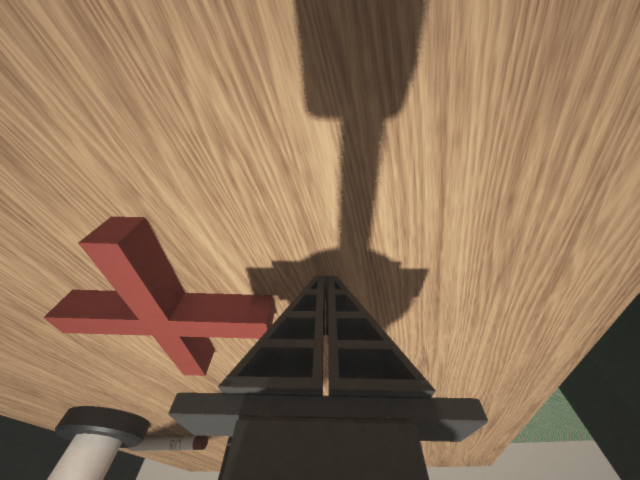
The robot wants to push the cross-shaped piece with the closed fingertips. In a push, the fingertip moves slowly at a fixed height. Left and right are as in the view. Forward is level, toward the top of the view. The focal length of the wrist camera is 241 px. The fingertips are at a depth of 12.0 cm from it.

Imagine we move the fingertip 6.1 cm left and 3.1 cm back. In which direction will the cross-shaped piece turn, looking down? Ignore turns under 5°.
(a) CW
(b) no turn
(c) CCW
a
